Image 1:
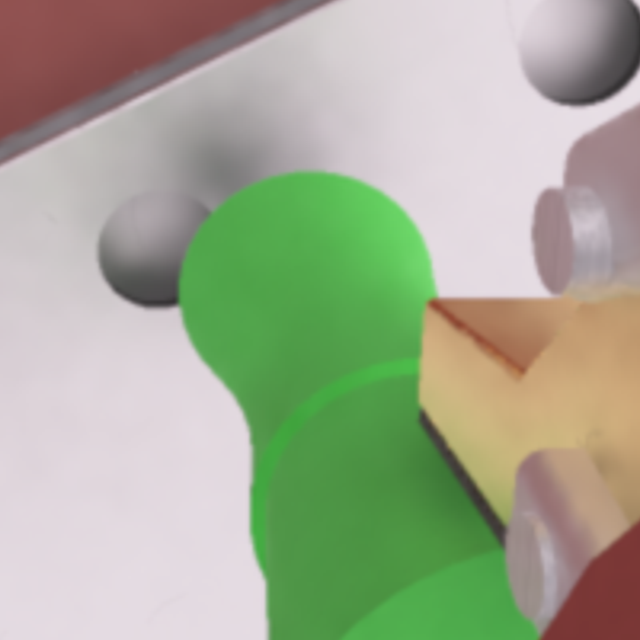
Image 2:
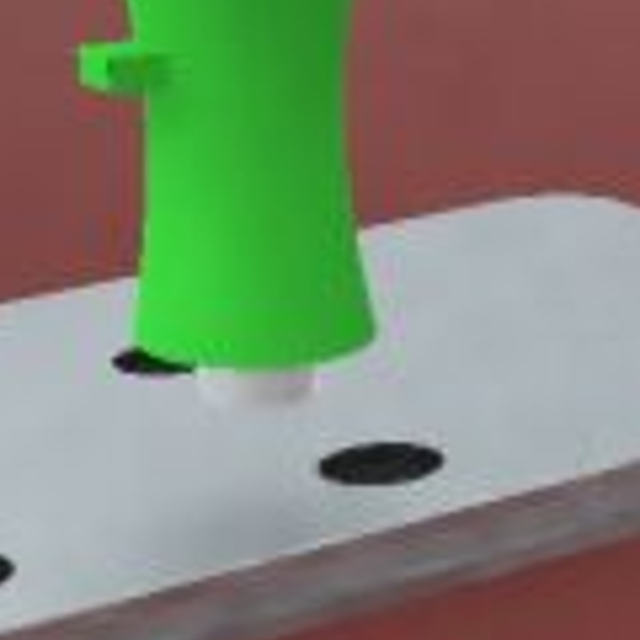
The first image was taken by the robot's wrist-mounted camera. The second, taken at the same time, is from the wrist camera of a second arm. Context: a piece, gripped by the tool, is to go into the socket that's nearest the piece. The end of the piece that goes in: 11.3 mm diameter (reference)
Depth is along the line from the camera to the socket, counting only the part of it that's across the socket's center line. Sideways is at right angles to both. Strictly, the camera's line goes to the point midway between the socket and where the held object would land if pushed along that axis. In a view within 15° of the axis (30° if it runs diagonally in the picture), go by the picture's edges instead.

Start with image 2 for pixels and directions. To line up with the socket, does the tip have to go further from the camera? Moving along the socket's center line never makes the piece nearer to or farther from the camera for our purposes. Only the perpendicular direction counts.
Yes
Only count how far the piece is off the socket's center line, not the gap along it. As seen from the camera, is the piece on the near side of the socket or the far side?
near
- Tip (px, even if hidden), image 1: (293, 267)
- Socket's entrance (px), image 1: (160, 250)
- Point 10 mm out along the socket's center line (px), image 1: (178, 288)
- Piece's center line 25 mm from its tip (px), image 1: (351, 381)
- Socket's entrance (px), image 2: (380, 464)
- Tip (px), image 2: (258, 392)
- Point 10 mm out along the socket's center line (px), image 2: (372, 367)
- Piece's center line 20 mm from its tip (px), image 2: (248, 189)
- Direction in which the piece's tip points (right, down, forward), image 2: [-0.03, 0.90, 0.44]
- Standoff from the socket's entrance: 8.9 mm
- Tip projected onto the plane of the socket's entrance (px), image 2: (267, 478)
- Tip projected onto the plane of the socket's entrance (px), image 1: (272, 234)
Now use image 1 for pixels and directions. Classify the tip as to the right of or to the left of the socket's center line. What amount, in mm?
Right, 10.6 mm
